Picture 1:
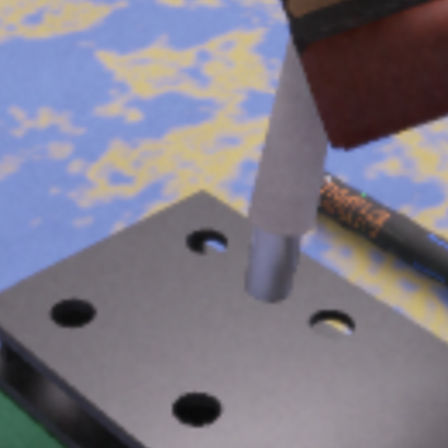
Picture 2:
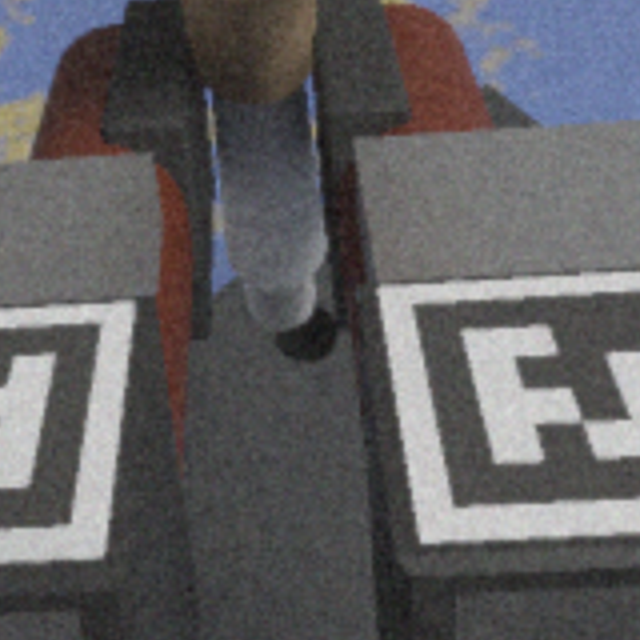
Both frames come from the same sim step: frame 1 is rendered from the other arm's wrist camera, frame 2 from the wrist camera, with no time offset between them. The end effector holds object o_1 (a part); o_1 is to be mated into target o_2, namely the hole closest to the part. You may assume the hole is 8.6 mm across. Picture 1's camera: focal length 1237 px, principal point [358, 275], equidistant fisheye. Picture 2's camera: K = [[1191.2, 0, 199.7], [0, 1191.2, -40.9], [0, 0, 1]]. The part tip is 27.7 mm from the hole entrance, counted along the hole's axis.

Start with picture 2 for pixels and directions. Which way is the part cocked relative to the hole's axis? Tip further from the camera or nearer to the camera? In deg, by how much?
further, 6 deg
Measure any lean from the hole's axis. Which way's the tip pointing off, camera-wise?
Away from the camera.
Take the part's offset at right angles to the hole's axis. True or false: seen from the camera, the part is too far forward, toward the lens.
True
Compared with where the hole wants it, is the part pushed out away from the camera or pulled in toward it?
Pulled in
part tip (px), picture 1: [267, 288]
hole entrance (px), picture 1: [197, 409]
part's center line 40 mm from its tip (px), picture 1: [313, 61]
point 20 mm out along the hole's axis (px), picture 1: [199, 319]
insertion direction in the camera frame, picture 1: [-0.10, 0.79, 0.61]
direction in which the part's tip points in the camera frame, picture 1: [-0.20, 0.79, 0.58]
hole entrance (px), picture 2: [305, 332]
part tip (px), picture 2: [281, 298]
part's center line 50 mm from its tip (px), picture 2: [252, 35]
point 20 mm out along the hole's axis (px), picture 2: [299, 252]
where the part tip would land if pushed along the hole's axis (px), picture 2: [292, 408]
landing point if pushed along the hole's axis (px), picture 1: [258, 415]
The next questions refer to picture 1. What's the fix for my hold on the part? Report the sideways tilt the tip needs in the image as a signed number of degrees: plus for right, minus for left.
6°
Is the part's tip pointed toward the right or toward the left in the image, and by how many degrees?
Toward the left, 6°
